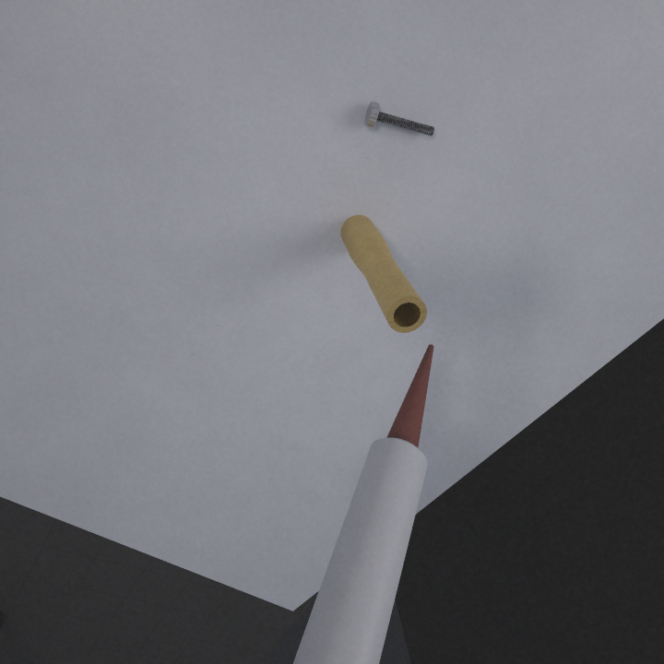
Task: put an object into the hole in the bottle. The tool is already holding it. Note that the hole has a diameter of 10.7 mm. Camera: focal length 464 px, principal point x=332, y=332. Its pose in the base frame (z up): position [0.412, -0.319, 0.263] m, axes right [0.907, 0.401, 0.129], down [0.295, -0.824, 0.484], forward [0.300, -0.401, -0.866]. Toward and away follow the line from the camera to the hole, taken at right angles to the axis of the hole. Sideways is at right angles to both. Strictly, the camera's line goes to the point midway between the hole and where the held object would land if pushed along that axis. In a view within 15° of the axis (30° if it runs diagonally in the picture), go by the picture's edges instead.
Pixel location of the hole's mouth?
x=407, y=315

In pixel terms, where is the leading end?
x=431, y=346

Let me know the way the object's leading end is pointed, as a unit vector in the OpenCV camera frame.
[0.35, -0.65, 0.68]

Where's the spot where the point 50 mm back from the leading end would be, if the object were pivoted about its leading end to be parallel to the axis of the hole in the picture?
x=497, y=453

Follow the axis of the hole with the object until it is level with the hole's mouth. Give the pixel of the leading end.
x=407, y=308

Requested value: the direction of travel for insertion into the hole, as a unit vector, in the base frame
[0.00, 0.00, -1.00]

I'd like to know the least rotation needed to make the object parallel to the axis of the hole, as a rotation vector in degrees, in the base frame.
[-24, 20, 0]

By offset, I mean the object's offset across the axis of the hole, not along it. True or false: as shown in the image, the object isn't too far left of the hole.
True

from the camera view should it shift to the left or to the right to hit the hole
to the left

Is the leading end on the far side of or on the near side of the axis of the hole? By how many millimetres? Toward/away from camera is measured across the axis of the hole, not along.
near side, 2.3 mm

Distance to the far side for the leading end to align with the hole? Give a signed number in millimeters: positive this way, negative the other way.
2.3

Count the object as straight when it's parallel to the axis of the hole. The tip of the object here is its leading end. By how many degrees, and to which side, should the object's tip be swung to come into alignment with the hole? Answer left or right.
31 degrees, left

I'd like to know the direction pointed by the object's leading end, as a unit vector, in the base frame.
[0.33, 0.40, -0.86]
